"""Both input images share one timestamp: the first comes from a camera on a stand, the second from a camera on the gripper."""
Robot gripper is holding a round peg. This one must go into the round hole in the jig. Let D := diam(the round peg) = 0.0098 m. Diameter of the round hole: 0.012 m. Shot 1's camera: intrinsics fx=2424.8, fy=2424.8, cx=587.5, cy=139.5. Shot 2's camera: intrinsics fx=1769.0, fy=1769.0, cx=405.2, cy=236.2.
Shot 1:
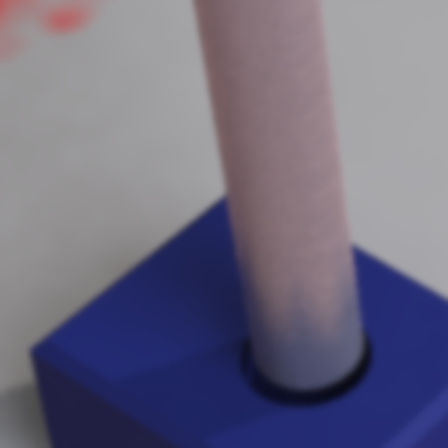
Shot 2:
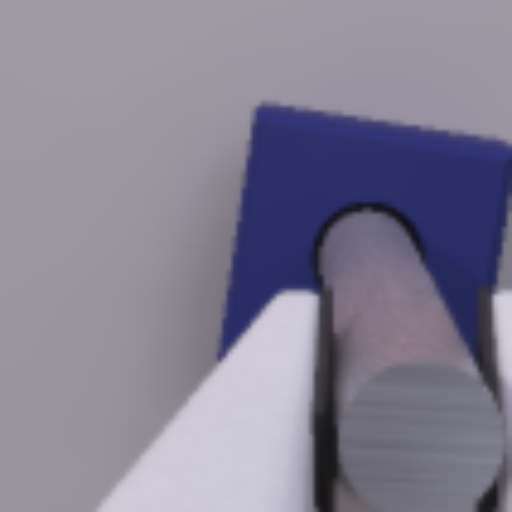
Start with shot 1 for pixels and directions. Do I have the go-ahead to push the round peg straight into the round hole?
Yes. It's lined up and straight, so push it straight in.
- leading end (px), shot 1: [308, 347]
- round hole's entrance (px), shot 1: [306, 357]
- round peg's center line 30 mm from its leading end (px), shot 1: [272, 104]
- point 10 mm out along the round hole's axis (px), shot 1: [297, 280]
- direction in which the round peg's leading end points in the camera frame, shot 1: [0.02, 0.72, 0.70]
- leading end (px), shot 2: [367, 257]
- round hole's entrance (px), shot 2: [368, 258]
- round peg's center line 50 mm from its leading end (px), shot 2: [392, 341]
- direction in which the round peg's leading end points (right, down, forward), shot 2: [-0.06, -0.12, 0.99]
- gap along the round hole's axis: 1.4 mm
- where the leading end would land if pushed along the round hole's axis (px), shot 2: [367, 255]
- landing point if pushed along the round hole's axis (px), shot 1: [309, 357]
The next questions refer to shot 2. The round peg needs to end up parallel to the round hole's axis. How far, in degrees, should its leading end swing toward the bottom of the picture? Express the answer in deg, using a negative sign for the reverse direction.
0.3
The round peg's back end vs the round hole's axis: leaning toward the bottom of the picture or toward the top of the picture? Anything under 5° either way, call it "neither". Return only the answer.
neither
